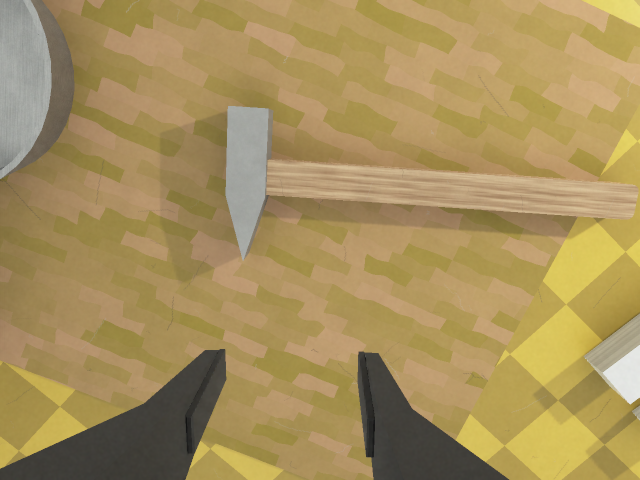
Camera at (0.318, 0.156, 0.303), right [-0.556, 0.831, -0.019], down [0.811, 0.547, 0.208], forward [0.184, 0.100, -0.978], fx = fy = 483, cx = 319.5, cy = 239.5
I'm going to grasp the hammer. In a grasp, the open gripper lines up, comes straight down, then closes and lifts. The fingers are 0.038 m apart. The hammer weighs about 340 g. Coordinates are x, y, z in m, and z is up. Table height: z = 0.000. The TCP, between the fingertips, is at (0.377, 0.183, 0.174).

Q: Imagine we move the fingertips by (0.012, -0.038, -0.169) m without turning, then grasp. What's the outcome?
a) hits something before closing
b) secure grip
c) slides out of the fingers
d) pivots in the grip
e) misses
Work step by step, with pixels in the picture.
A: Open fingertips: (221, 223) and (282, 224)
Their height above the table: 0.006 m
Way in: clear.
The fingers overlap it by 0.017 m from their tips.
Width at the pads: 0.013 m
Once gripped, the pads press on it about 15° from head-on.
Weight: about 340 g
Center of mass: (276, 172), 0.037 m horizontally from the middle of where it's gripped
The pads can hold that.
Answer: b

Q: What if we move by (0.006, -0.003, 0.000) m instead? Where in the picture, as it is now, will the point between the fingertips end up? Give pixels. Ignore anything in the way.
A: (270, 374)

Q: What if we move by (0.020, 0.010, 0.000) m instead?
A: (281, 433)

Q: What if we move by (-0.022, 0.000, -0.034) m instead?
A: (333, 272)

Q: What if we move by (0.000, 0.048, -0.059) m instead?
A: (398, 360)

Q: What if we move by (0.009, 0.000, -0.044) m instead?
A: (288, 329)

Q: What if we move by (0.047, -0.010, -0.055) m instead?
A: (220, 378)

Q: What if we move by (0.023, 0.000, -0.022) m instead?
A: (260, 386)

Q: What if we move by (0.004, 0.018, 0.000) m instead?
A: (335, 409)
